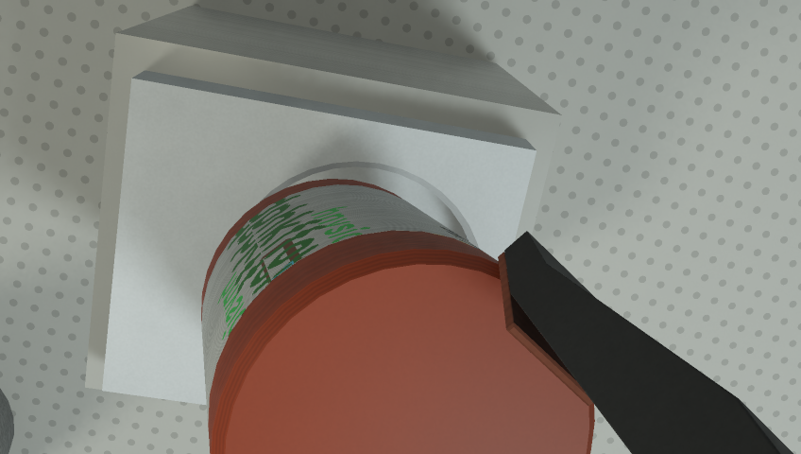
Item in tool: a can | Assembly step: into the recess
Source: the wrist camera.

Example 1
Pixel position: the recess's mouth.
(356, 286)

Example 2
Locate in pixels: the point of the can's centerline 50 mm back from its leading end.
(372, 373)

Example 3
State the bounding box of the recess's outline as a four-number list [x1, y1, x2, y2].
[234, 169, 475, 393]

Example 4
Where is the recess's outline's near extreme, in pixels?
(359, 169)

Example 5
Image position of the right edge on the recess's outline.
(476, 288)

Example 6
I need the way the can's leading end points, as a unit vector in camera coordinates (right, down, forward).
[-0.24, -0.19, 0.95]

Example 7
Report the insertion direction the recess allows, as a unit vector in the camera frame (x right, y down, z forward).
[-0.06, -0.31, 0.95]

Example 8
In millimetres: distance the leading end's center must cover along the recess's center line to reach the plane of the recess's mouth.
17.2 mm

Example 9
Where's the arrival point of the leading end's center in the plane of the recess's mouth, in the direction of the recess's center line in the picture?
(332, 278)

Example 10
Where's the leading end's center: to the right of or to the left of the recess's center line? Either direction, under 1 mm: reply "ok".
left

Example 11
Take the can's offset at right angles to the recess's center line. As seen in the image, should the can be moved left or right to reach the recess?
Right

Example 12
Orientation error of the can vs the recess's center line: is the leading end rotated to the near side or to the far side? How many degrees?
far side, 7 degrees

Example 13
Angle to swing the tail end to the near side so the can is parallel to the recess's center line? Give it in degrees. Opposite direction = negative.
-7

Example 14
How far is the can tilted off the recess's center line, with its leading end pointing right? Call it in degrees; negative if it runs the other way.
-11

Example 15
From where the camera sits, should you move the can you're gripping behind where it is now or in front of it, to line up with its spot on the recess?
Behind

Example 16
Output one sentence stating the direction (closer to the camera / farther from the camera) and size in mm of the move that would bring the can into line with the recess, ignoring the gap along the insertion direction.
Move it 2.2 mm farther from the camera.
